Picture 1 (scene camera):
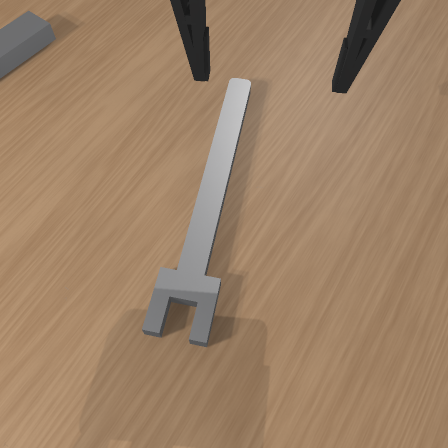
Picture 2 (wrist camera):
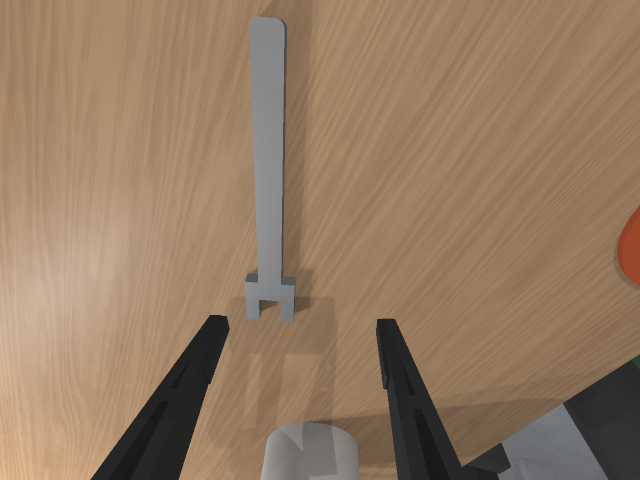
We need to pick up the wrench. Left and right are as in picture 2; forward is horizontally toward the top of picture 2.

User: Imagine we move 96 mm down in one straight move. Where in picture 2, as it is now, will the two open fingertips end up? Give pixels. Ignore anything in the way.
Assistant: [274, 195] and [358, 196]

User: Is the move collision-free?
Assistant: No
